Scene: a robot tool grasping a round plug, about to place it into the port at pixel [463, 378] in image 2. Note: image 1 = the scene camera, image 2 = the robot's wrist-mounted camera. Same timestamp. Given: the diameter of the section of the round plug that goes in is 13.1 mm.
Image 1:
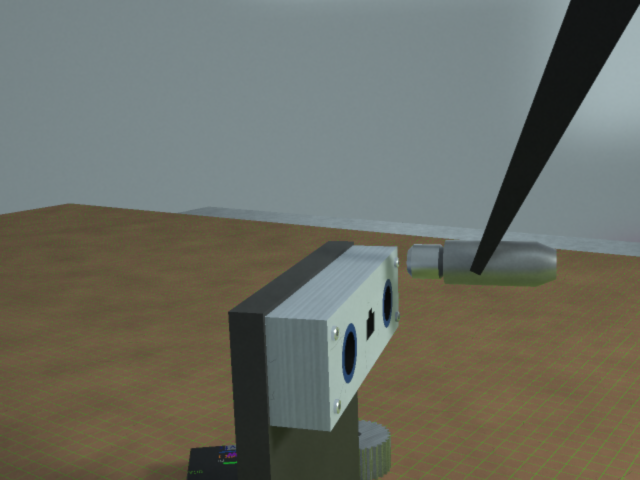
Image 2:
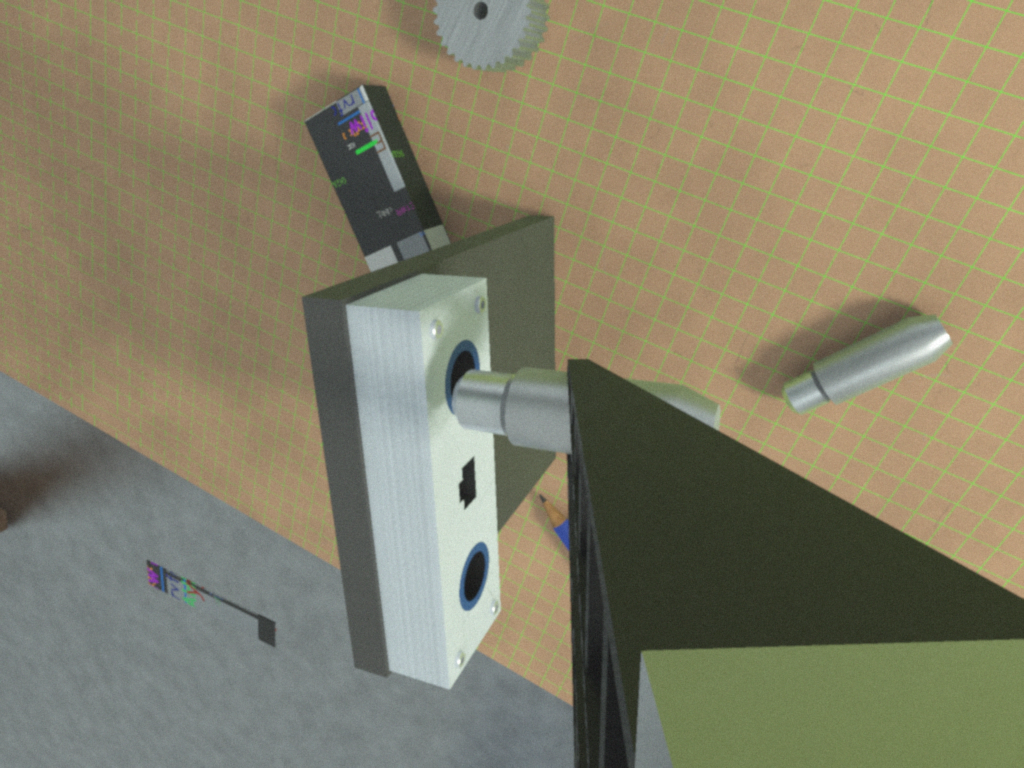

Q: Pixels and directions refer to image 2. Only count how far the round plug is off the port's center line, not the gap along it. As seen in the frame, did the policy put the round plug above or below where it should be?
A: Below

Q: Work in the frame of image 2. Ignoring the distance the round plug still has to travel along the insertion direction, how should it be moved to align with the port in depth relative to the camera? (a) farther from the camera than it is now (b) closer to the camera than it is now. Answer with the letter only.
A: a

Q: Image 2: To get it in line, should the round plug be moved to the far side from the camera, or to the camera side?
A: To the far side from the camera, 15.9 mm.
